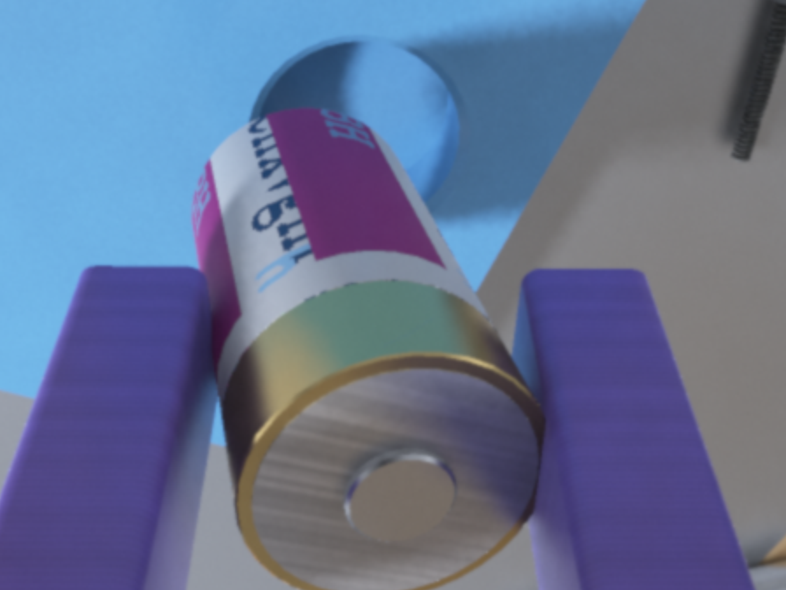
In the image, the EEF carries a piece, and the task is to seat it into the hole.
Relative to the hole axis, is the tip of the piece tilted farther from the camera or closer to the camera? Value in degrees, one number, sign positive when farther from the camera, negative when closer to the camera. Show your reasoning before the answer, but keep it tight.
If it were straight, the piece would be seen about 30° from end-on
It's seen about 27° from end-on
Its rear end leans 30 - 27 = 3° closer to the camera, so its tip points farther from the camera
Answer: 3
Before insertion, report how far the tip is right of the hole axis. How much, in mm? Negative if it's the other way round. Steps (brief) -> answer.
Tip at x=302, y=212, hole at x=359, y=144
Gap along the axis ≈ 15.6 mm
Pushed straight in, it lands at x=300, y=151
Its miss has a component of 59.1 px left
Scale that way ≈ 7.66 px/mm
Offset = 59.1 / 7.66 = 7.7 mm
Answer: -7.7
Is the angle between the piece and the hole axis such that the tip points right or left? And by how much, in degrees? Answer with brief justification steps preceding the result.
Tip at x=302, y=212
50 mm back along its center line: x=398, y=490
If it were straight, that would be at x=312, y=529
The difference has a component of 89.4 px right
At about 12.47 px/mm, that's 89.4 / 12.47 = 7.2 mm
Its rear end leans asin(7.2 / 50) = 8° that way, so its tip points left
Answer: 8° left
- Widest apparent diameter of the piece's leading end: 218 px
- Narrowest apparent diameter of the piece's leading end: 196 px
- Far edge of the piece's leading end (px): x=312, y=304
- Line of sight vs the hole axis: 27°
